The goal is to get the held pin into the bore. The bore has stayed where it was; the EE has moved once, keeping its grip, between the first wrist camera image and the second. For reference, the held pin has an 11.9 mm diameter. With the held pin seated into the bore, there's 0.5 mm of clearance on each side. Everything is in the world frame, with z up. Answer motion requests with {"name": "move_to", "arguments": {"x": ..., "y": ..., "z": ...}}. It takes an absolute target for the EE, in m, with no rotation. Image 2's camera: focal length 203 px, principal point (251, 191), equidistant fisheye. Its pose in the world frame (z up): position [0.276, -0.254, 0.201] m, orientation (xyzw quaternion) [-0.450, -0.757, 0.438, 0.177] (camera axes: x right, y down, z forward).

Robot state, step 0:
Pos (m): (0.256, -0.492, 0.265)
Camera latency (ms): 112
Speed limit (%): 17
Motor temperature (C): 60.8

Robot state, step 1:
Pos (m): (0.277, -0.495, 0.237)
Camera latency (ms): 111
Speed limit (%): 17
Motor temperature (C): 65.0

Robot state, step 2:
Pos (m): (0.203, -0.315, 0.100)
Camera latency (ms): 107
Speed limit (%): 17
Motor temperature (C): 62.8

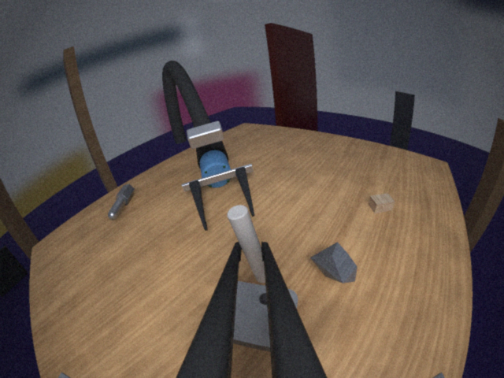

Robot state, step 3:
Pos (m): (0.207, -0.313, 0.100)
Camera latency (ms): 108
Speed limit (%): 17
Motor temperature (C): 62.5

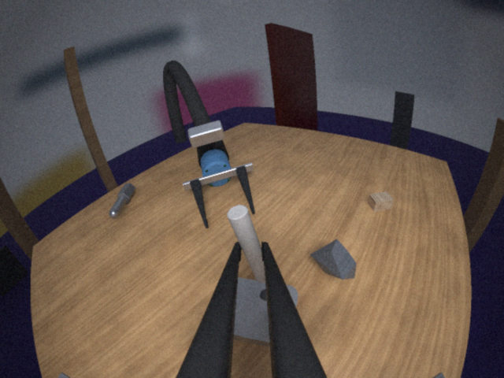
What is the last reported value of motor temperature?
62.5 C
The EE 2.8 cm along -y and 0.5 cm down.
{"name": "move_to", "arguments": {"x": 0.207, "y": -0.341, "z": 0.095}}
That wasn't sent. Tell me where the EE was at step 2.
(0.203, -0.315, 0.100)
